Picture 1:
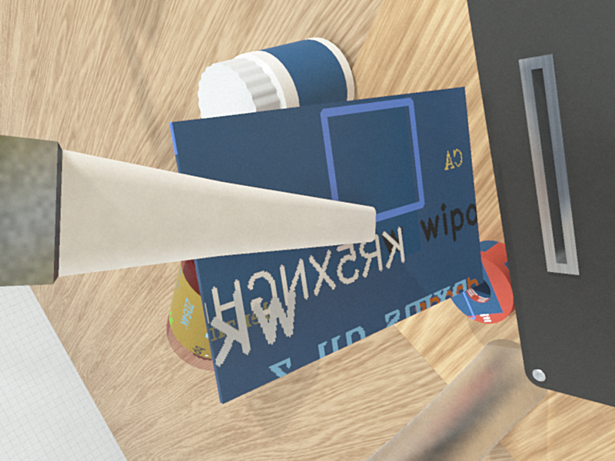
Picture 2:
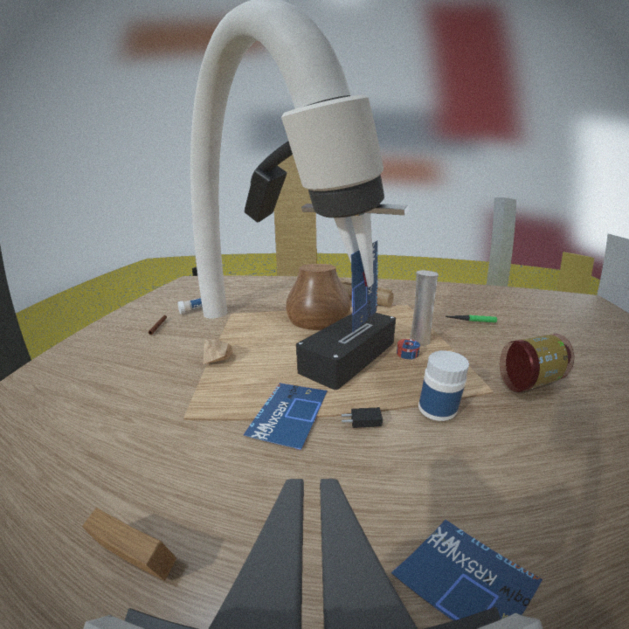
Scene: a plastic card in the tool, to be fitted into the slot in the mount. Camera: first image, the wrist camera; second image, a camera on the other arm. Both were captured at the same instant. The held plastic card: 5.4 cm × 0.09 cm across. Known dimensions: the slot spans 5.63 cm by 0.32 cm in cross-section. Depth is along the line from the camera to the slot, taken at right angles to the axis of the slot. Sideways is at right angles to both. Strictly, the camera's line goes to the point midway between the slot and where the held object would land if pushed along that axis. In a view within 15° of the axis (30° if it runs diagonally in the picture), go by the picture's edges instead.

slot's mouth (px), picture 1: (549, 170)
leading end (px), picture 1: (473, 187)
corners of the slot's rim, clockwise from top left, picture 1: (530, 69), (542, 67), (567, 264), (556, 263)
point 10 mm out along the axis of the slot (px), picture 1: (532, 182)
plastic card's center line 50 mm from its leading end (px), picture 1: (339, 226)
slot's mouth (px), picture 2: (356, 332)
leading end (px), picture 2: (365, 320)
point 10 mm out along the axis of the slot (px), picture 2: (356, 325)
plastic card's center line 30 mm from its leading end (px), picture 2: (365, 297)
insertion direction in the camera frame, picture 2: [0.02, 0.93, 0.37]
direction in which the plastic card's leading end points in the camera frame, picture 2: [0.08, 0.86, 0.50]
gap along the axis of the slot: 1.9 cm
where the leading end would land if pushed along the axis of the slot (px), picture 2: (364, 336)
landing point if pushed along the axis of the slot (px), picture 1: (508, 166)

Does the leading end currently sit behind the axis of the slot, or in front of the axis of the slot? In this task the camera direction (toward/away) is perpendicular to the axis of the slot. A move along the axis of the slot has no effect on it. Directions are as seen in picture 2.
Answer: in front

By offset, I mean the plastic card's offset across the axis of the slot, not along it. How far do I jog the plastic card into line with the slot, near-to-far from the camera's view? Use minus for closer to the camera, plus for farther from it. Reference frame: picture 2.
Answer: +8 mm

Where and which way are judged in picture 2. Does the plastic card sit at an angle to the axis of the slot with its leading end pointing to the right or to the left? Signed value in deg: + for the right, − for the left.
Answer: 2

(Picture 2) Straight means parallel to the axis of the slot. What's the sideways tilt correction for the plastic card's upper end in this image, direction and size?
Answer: Right, 2°

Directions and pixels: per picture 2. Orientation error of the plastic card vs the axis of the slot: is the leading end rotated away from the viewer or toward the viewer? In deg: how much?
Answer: away, 9°

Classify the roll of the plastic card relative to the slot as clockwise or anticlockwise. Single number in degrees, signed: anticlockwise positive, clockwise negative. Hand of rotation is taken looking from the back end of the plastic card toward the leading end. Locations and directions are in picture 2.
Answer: 1

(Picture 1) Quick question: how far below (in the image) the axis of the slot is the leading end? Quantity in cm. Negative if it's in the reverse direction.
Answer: -0.7

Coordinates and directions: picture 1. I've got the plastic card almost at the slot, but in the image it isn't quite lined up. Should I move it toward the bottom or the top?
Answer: bottom
